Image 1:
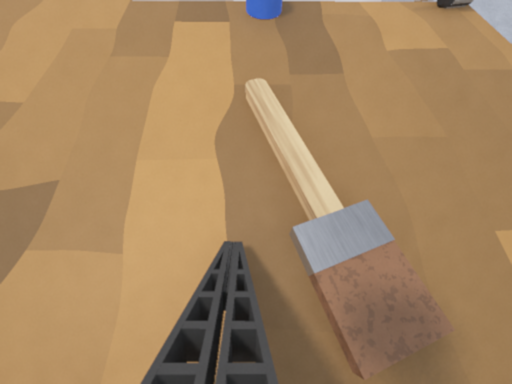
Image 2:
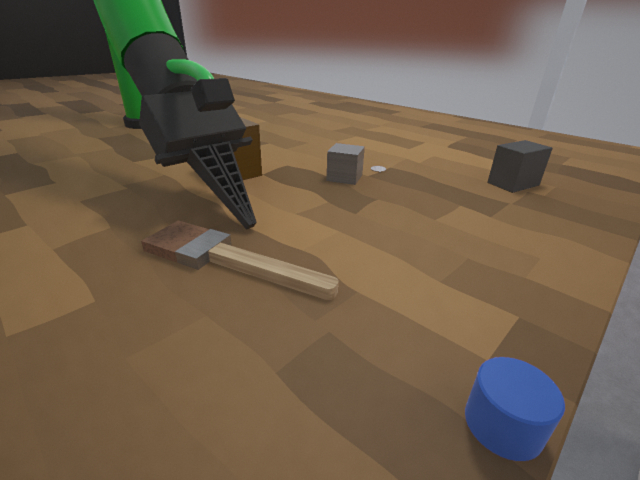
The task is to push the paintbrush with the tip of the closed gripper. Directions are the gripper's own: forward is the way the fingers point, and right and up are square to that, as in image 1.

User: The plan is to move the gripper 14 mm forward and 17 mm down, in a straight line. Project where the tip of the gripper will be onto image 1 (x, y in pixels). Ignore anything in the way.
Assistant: (235, 257)

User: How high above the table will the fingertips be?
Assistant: -15 mm

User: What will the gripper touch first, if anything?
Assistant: The table

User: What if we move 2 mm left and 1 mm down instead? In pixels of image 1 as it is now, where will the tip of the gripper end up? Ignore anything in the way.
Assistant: (230, 250)
